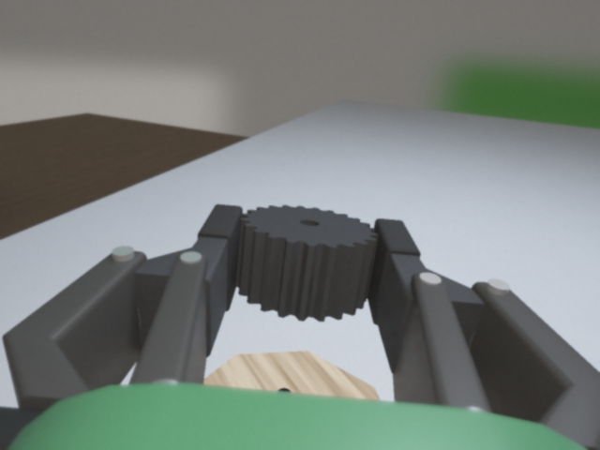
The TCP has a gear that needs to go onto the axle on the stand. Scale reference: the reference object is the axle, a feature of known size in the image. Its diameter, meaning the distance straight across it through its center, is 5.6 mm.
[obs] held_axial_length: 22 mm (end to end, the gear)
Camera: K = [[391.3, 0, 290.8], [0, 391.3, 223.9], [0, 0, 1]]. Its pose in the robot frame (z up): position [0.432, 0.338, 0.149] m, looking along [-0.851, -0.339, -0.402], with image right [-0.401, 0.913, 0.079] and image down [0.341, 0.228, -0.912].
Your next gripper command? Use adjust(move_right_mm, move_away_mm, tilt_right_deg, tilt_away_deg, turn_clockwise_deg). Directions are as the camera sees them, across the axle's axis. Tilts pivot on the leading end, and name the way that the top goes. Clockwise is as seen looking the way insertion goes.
adjust(-2.0, -2.0, -2, -7, 0)

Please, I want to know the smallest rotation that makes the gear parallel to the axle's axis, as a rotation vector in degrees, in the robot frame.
[-1, 7, 0]

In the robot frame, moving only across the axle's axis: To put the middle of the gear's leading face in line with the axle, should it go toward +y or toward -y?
-y

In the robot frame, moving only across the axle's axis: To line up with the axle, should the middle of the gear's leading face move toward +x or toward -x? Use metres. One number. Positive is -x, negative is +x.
-0.0026

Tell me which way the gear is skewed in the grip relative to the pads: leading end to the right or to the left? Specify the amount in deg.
left, 1.8°

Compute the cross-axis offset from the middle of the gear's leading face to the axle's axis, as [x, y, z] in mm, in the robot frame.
[2.6, -1.2, 0.0]
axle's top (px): [284, 393]
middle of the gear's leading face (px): [300, 287]
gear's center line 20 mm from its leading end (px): [308, 228]
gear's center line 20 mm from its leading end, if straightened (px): [306, 230]
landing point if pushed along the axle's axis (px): [290, 390]
